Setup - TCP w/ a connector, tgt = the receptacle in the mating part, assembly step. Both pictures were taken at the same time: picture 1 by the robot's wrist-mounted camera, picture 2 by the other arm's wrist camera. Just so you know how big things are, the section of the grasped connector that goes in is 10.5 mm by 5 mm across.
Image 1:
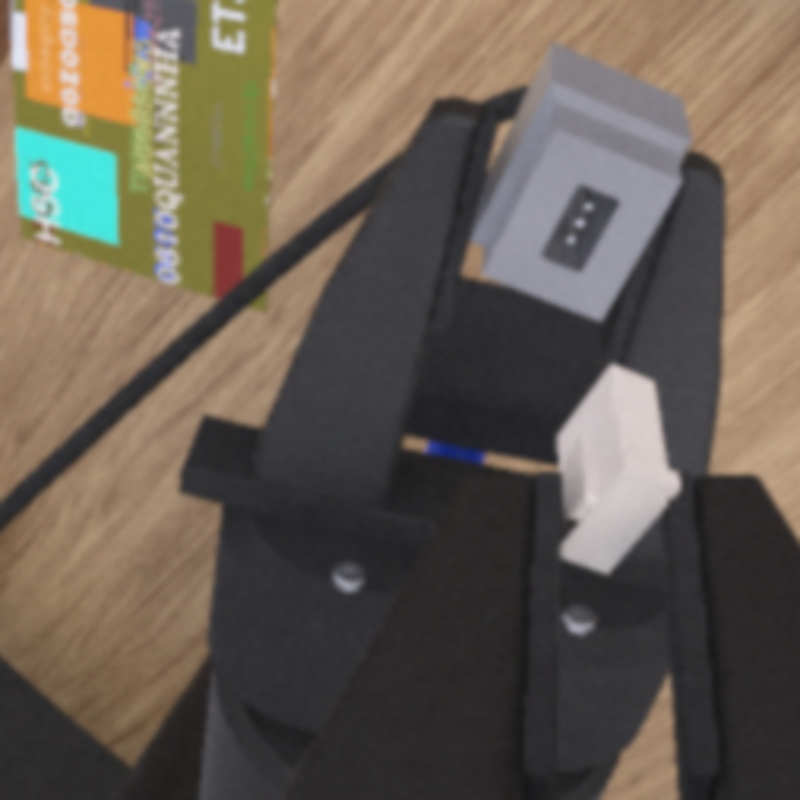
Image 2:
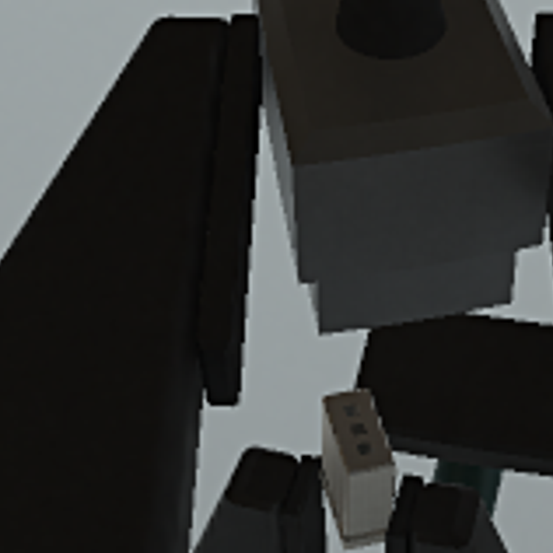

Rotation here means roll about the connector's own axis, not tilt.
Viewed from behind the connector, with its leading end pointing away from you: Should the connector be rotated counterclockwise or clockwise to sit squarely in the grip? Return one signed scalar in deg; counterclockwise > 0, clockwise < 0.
30
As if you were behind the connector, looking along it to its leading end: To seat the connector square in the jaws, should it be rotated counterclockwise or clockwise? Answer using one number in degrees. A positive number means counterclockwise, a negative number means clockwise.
30
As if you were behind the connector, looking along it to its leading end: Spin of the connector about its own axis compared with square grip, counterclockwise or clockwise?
clockwise
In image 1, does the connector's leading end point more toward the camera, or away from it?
away
